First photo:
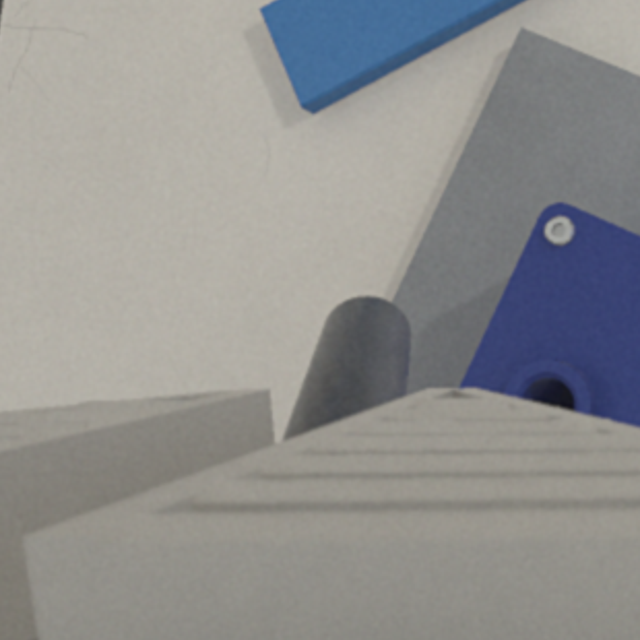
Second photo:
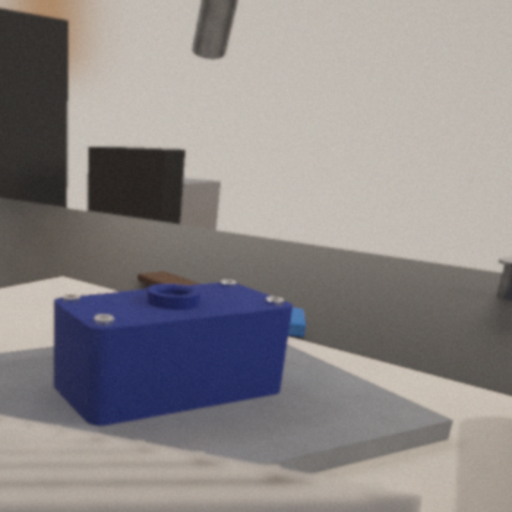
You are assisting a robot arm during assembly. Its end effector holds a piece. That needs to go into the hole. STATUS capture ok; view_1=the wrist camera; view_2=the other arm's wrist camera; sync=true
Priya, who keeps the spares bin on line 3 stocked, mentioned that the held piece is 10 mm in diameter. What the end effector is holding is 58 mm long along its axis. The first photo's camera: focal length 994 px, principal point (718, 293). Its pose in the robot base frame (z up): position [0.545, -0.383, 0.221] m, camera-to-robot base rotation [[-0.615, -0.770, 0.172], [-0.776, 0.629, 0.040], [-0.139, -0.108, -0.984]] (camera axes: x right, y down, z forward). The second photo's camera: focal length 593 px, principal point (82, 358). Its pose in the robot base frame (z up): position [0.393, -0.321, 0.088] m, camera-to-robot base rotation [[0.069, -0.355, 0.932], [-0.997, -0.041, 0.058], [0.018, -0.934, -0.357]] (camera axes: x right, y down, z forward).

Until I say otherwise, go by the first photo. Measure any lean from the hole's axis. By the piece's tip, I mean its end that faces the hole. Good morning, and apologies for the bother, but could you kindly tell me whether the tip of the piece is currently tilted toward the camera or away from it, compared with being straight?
Away
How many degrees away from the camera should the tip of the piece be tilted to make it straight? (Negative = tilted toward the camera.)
-25°
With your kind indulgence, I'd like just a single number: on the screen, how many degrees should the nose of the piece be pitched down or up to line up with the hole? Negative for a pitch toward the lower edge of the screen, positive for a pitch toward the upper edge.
-20°
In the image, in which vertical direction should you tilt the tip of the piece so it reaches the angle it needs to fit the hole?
Down
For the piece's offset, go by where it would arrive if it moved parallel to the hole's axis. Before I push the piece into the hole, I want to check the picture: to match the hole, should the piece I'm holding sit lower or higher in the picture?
lower
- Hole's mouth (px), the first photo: (546, 405)
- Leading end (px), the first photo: (367, 336)
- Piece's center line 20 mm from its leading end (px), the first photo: (353, 398)
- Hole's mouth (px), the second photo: (174, 290)
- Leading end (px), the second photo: (208, 51)
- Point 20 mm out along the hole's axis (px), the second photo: (178, 226)
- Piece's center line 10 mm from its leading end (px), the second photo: (216, 14)
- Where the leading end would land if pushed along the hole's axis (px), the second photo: (189, 285)
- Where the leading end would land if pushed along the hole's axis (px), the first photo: (548, 360)
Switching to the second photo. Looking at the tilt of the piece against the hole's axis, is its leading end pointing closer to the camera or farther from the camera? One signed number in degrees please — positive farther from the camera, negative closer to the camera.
+31
